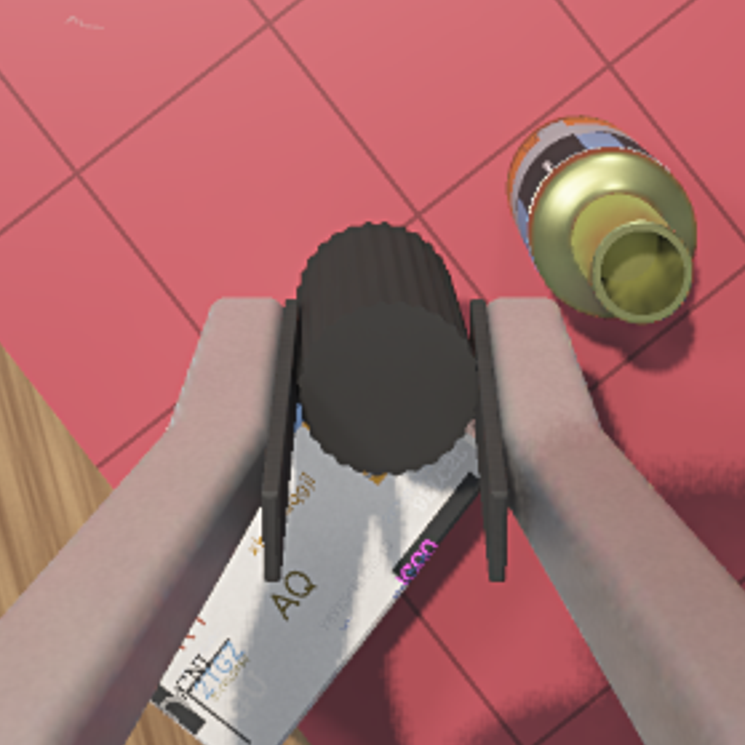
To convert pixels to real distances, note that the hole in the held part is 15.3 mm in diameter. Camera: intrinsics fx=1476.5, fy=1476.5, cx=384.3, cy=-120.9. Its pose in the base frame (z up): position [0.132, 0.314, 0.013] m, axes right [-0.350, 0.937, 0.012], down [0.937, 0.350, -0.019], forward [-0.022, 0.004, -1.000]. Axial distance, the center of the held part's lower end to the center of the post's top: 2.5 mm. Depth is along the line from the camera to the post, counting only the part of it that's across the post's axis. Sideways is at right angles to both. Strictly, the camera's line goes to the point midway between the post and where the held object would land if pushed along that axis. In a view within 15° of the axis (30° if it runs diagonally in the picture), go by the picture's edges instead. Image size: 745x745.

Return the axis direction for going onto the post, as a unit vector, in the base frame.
[0.00, 0.00, -1.00]
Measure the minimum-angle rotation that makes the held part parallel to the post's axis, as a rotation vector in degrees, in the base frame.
[6, -6, 0]
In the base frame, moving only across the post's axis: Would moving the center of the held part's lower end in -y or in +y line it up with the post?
+y
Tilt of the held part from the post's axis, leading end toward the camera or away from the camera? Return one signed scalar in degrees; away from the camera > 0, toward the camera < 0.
-8
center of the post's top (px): (642, 272)
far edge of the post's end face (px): (660, 321)
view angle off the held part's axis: 22°
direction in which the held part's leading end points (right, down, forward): [-0.07, -0.11, 0.99]
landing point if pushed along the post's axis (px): (374, 293)
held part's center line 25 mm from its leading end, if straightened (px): (376, 356)
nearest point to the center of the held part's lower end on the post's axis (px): (646, 277)
